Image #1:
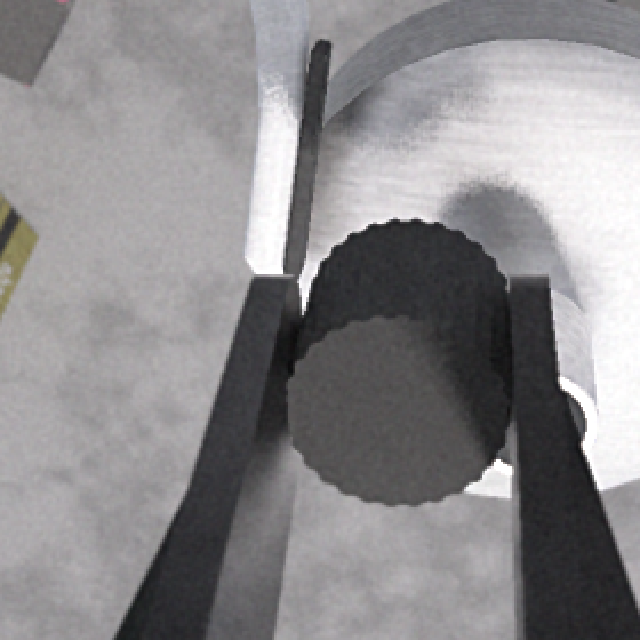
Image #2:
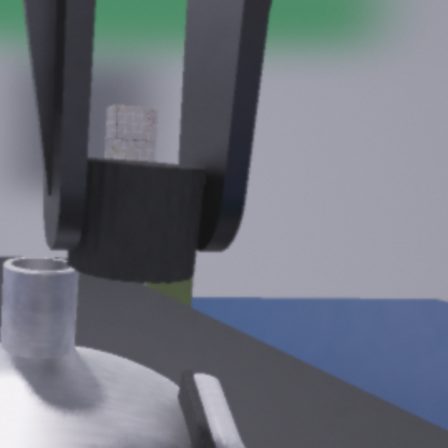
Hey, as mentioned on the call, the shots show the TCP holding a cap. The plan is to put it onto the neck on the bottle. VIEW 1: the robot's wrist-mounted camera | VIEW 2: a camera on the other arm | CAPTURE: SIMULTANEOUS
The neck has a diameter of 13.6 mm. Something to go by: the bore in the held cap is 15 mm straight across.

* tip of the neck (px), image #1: [533, 426]
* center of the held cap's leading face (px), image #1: [410, 308]
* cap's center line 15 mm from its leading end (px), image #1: [398, 403]
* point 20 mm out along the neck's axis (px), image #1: [537, 565]
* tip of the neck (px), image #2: [41, 264]
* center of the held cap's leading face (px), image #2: [129, 268]
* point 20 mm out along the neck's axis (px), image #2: [47, 152]
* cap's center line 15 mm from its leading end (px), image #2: [138, 172]
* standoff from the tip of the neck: 3 mm
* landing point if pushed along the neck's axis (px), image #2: [128, 287]
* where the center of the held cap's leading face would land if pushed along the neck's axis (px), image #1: [412, 290]
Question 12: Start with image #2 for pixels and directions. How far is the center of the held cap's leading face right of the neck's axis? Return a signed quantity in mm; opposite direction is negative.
+15
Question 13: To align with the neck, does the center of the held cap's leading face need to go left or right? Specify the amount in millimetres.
left, 15 mm
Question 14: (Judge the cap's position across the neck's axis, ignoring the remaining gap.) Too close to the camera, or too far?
Too close.
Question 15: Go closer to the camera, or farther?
Farther.
